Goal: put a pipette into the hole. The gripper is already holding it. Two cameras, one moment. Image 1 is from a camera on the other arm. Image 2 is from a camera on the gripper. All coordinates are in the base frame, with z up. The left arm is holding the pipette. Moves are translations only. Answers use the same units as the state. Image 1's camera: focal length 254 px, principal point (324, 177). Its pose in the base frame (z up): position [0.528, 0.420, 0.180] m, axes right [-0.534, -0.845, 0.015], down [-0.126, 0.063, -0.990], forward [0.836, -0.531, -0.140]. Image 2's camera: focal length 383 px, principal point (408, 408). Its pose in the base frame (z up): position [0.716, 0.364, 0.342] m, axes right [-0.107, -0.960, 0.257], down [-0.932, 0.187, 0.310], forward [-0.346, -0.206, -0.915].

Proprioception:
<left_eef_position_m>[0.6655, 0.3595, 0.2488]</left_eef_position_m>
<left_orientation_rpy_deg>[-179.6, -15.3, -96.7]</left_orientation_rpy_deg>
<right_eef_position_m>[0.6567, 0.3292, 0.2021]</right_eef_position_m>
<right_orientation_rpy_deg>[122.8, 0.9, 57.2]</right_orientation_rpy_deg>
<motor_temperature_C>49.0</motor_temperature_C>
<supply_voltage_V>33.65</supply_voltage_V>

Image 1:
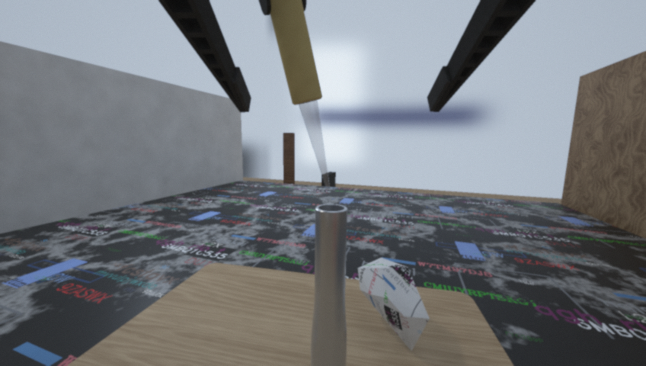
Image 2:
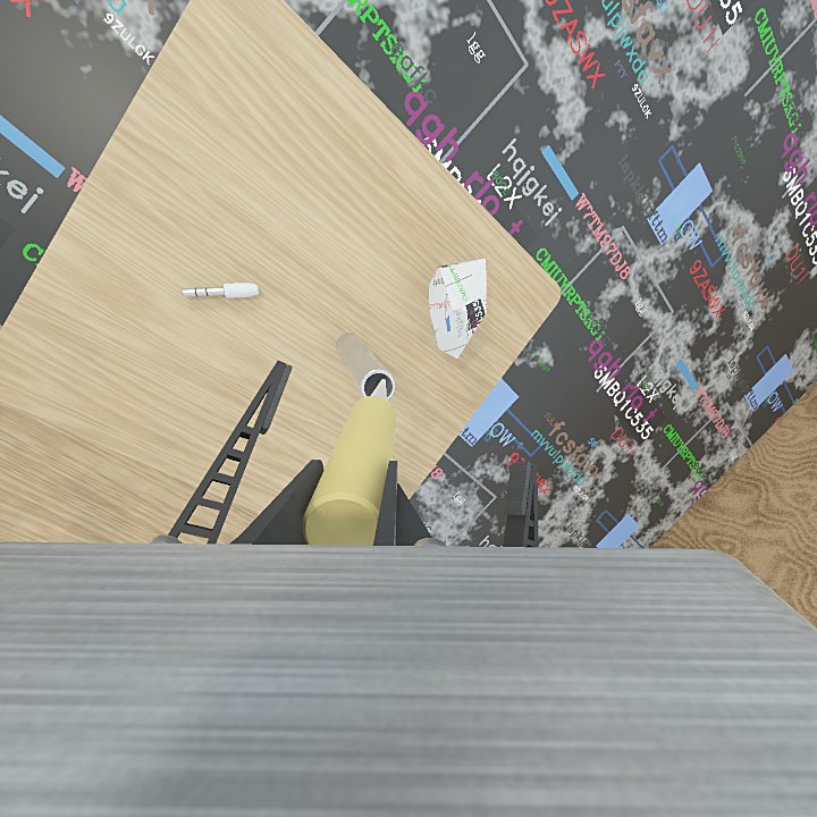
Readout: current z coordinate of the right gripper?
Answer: 0.2021

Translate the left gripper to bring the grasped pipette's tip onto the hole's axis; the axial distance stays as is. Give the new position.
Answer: [0.6595, 0.3610, 0.2488]

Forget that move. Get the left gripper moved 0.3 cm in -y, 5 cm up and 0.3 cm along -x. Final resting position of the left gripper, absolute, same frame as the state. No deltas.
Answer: [0.6625, 0.3565, 0.2988]
